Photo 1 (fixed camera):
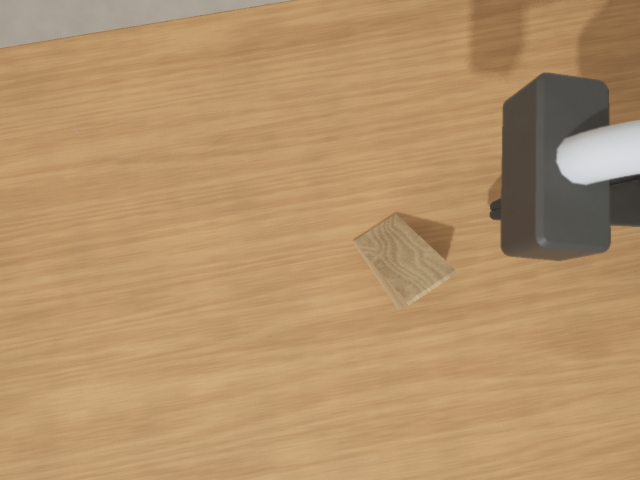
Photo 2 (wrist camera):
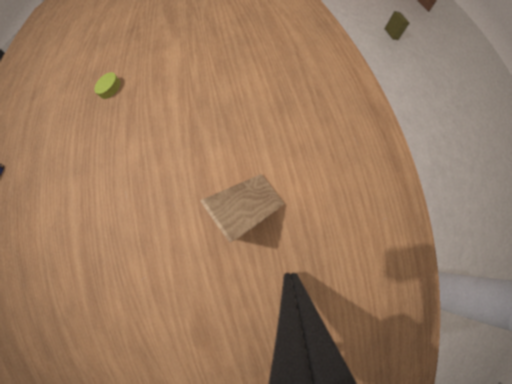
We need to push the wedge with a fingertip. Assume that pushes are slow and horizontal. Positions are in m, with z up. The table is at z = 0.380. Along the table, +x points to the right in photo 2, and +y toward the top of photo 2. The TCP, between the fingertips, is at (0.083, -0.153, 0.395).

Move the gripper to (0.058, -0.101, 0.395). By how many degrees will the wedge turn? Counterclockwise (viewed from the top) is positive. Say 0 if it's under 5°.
28
